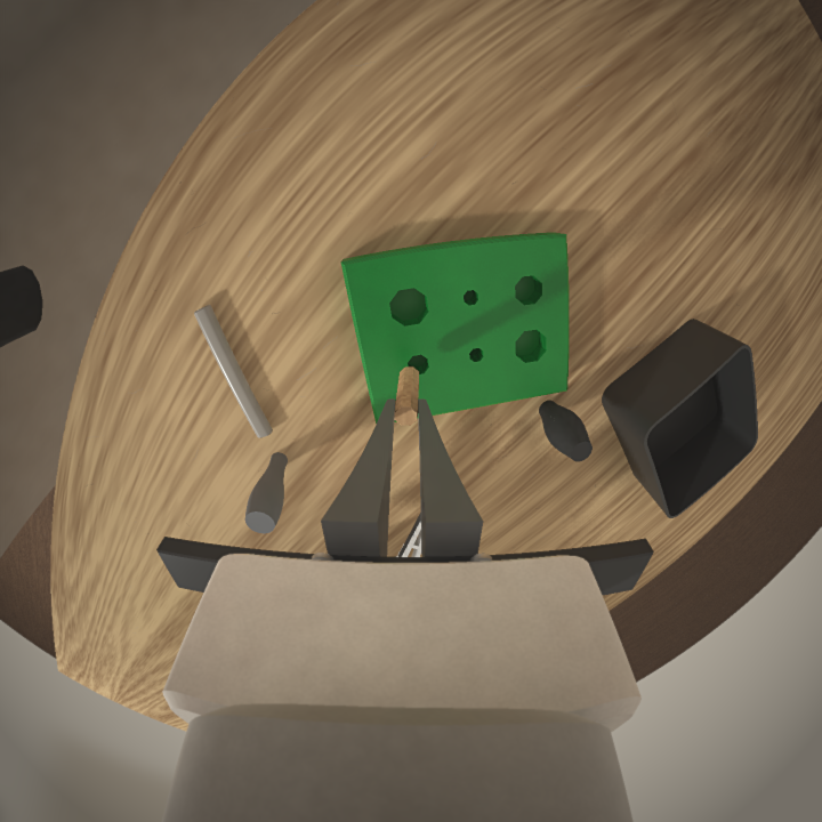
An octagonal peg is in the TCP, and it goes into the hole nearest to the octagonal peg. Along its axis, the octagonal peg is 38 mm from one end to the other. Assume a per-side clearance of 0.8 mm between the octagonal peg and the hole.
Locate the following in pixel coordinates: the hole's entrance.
(418, 364)
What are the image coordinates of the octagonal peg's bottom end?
(409, 375)
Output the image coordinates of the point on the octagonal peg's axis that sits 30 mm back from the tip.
(406, 406)
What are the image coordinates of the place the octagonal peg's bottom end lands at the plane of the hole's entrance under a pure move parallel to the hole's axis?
(407, 366)
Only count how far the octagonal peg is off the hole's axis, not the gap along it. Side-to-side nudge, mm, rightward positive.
6.0 mm
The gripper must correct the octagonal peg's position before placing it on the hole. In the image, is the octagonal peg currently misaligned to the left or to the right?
To the left
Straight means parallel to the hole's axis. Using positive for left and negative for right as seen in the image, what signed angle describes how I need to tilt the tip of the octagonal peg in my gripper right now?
8°
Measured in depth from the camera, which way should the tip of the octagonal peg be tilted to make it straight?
Away from the camera
